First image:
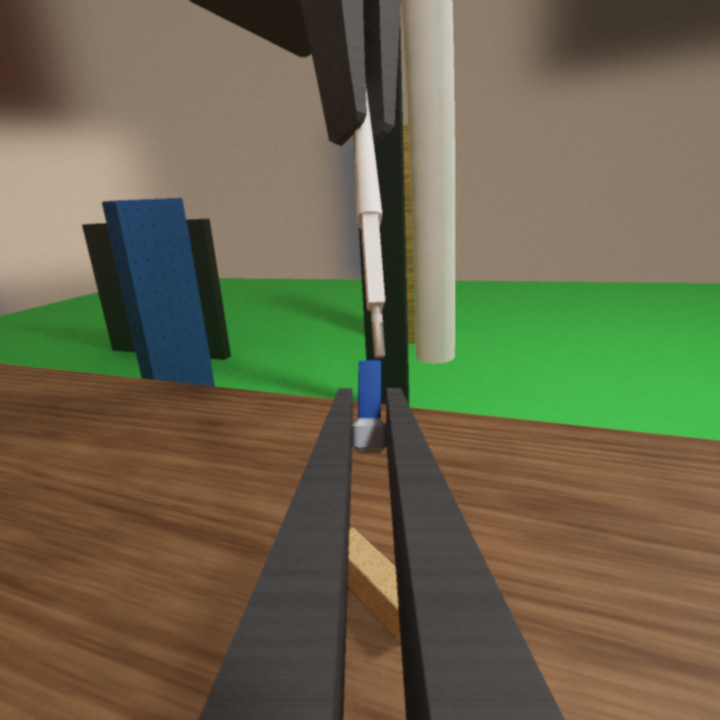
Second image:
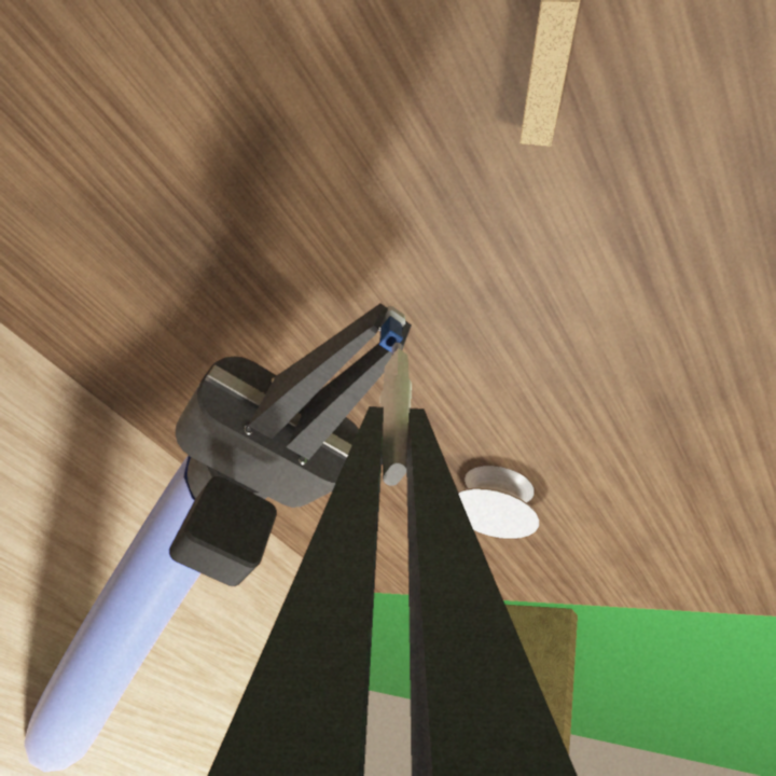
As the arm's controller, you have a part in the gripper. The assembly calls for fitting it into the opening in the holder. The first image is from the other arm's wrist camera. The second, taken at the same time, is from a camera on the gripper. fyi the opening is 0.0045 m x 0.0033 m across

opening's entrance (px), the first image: [369, 361]
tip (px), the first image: [379, 356]
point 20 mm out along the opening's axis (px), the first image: [369, 288]
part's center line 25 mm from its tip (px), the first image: [373, 268]
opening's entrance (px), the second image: [390, 341]
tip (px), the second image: [396, 347]
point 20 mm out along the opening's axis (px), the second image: [390, 365]
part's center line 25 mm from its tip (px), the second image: [396, 372]
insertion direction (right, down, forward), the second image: [0.00, -0.48, 0.88]
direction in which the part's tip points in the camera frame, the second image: [0.01, -0.39, 0.92]
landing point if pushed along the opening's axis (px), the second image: [396, 345]
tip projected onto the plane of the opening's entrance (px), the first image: [379, 361]
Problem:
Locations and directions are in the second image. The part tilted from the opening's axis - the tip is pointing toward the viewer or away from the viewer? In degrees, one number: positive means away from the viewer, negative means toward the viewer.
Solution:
6
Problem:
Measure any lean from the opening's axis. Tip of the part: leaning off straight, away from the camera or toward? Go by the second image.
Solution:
Away
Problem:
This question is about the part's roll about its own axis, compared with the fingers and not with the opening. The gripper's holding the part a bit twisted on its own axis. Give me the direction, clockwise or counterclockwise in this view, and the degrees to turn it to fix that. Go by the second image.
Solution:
Counterclockwise, 32°
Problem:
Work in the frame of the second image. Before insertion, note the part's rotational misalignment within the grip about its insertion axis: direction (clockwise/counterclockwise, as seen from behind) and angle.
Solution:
Clockwise, 32°
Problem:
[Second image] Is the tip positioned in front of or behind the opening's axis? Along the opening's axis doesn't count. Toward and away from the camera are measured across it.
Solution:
behind
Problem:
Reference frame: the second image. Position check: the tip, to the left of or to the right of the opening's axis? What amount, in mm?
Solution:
2.1 mm right
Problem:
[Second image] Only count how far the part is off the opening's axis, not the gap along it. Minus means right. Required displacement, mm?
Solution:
2.1 mm
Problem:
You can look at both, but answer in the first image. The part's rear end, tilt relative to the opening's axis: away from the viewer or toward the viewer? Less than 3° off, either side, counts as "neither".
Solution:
away
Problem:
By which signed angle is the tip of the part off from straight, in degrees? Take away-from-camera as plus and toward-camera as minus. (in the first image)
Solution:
-4°
